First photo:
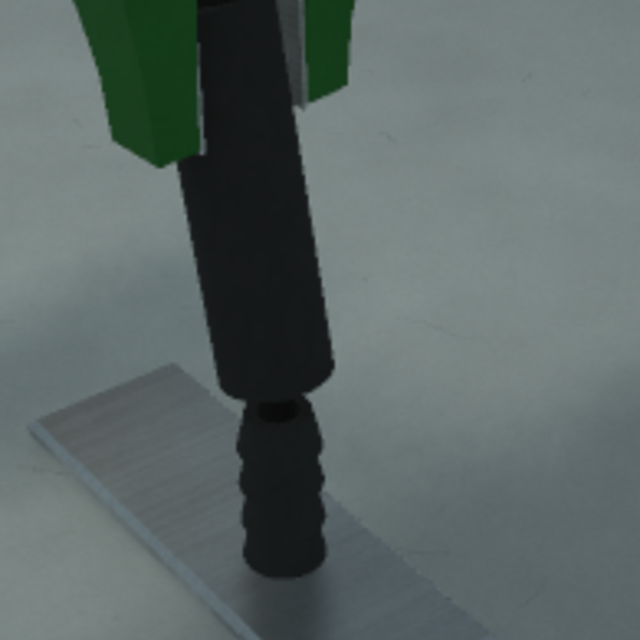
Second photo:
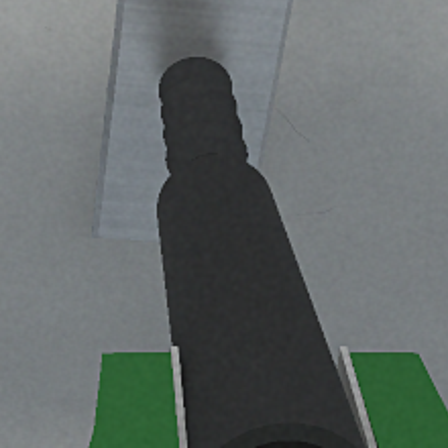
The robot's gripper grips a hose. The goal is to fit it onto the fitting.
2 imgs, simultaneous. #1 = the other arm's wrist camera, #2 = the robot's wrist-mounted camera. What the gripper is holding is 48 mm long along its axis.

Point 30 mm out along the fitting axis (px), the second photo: (240, 362)

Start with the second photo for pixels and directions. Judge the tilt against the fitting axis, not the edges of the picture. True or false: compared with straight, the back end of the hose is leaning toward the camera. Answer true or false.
true
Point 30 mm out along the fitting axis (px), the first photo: (267, 199)
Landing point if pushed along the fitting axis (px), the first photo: (278, 410)

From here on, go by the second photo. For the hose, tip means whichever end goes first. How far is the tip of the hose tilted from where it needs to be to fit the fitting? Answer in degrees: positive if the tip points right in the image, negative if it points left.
-2°
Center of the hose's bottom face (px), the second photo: (215, 208)
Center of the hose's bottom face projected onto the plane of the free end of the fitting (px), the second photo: (210, 182)
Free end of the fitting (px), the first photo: (278, 409)
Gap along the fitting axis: 5 mm
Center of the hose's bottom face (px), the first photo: (276, 375)
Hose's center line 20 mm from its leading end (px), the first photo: (250, 225)
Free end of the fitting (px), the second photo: (210, 181)
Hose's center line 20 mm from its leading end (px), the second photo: (236, 298)
